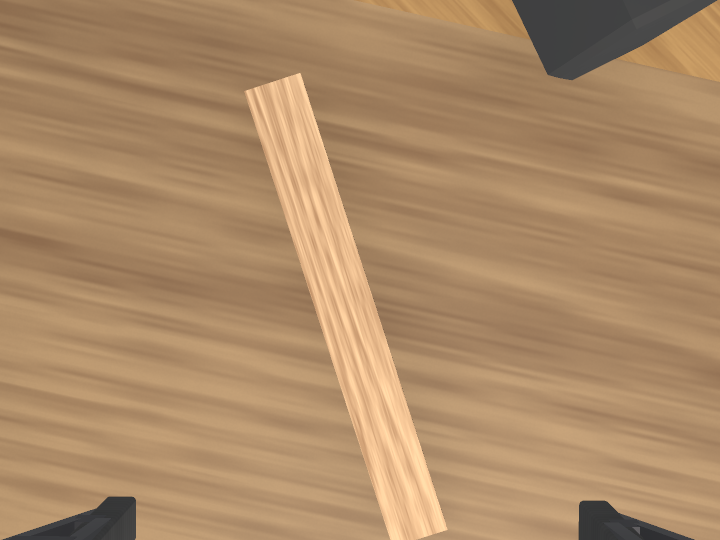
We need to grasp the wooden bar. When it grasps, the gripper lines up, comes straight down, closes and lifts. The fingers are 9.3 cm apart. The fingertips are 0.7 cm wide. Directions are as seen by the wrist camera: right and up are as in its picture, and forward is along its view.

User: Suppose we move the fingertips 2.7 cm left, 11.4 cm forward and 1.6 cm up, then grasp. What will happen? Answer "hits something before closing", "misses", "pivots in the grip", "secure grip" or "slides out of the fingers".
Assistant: secure grip

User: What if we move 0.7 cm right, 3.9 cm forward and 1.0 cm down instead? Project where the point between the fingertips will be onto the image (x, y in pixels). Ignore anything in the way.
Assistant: (383, 495)

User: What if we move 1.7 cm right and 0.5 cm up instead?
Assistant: (439, 493)
